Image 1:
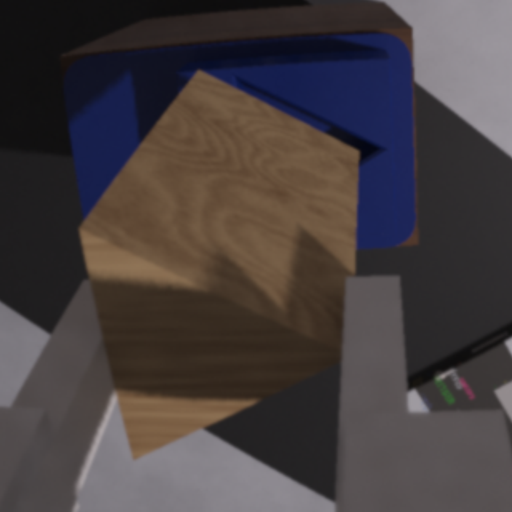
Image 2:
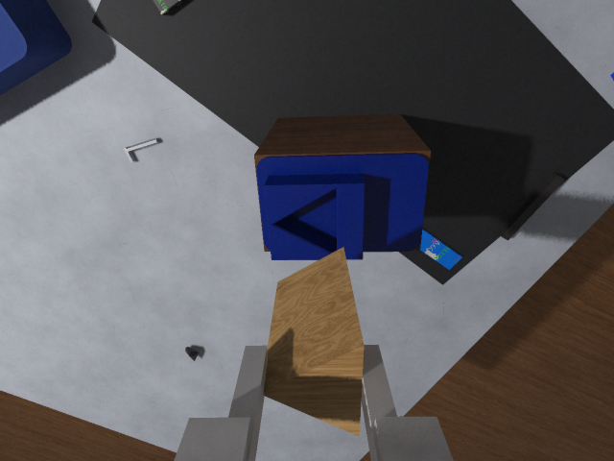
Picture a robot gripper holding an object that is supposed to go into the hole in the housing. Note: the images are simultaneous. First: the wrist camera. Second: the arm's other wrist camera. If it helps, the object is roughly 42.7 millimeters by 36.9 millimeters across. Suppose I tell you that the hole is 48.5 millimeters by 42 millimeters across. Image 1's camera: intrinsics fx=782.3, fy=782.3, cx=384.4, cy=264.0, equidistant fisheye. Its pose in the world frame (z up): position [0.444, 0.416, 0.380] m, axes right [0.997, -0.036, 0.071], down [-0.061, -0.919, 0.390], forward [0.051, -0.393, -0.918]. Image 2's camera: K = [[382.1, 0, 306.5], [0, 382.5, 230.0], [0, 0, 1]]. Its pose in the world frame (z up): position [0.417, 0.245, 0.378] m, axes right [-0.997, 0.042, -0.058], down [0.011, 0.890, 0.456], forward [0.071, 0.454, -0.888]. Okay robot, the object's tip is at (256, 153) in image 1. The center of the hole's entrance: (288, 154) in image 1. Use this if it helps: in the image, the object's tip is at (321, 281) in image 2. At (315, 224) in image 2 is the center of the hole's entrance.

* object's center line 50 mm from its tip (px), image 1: (221, 250)
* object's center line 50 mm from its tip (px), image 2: (324, 336)
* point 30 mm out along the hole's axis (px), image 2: (313, 246)
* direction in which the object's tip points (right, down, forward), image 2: [0.01, -0.36, 0.93]
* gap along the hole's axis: 47 mm
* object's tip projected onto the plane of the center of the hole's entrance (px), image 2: (322, 241)
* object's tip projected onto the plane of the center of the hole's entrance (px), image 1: (270, 113)
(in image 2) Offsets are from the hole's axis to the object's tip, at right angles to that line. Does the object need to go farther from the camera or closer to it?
Closer to the camera, by 13 mm.
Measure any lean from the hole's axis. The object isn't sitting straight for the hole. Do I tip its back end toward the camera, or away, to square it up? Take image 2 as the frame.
Away
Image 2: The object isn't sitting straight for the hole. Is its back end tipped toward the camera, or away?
Toward
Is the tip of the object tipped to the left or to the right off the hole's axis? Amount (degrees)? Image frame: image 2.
left, 3°
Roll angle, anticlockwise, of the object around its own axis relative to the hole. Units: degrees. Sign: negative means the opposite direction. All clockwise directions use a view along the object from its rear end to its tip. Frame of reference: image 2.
-1
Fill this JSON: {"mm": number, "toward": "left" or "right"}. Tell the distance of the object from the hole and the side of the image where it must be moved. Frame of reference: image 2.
{"mm": 6, "toward": "left"}
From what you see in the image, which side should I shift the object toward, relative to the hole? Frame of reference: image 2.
The left
